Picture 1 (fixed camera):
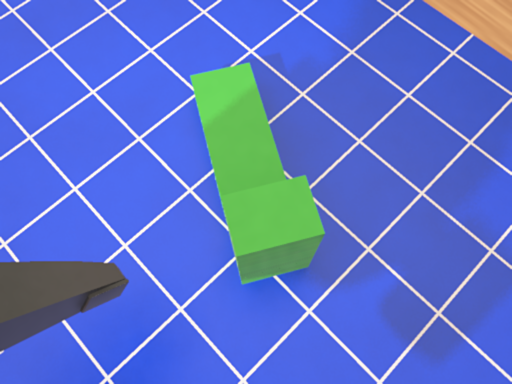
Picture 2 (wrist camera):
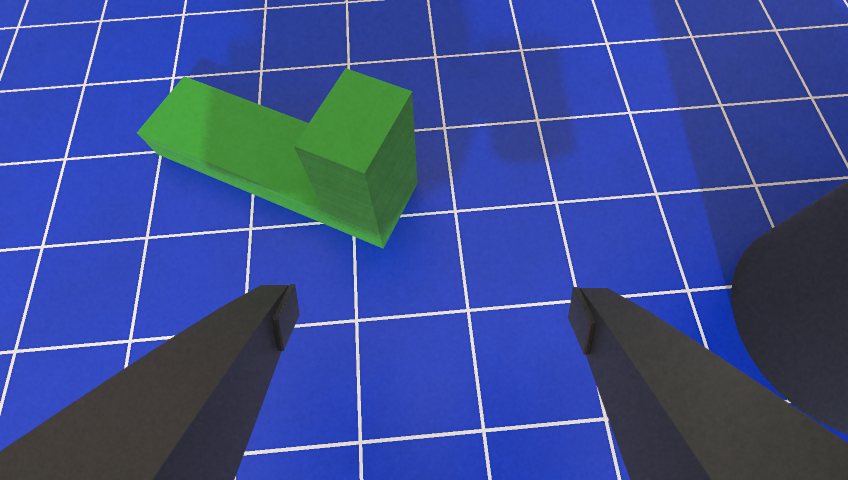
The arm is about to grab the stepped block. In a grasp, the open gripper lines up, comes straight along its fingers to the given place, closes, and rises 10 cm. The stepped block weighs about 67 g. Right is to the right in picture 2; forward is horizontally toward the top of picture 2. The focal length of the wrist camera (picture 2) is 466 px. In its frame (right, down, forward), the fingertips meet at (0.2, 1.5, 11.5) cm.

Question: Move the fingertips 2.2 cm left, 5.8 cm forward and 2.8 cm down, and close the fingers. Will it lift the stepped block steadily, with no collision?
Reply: Yes
